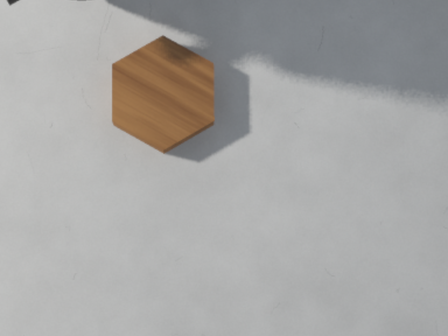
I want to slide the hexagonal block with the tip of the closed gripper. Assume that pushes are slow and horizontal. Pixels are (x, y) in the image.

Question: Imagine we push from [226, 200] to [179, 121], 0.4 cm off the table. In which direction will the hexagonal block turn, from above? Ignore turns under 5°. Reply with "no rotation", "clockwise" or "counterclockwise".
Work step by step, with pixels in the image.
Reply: In the image, it goes mostly up.
The center of mass is at [163, 94].
The push's line passes through the center of mass.
Pushing up, through the center of mass, slides it with almost no turn.
Answer: no rotation
